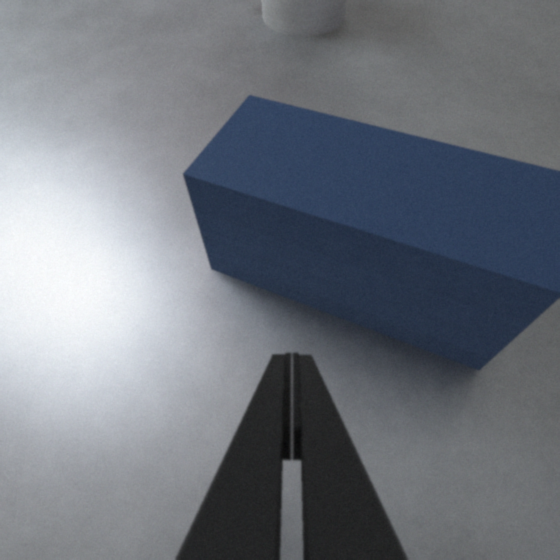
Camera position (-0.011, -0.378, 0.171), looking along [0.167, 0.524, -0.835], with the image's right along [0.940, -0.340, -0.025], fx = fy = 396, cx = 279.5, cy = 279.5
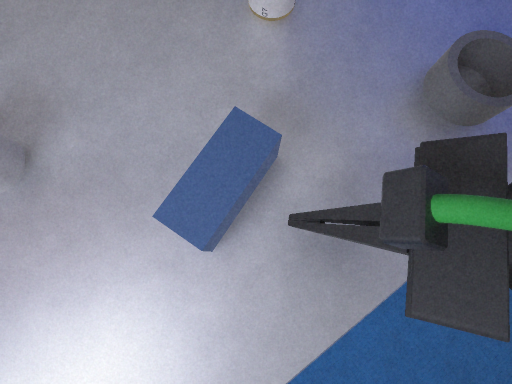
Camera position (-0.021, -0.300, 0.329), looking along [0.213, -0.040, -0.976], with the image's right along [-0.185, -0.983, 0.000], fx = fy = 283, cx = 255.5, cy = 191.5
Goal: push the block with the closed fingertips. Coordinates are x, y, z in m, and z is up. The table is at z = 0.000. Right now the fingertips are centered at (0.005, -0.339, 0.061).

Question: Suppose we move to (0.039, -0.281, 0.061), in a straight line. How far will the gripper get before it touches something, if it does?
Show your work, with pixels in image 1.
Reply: Path of the gripper's tip: (291, 365) to (322, 199)
Height above the table: 0.061 m to 0.061 m
After 0.051 m, a finger hits the block at (329, 223).
Answer: About 0.051 m
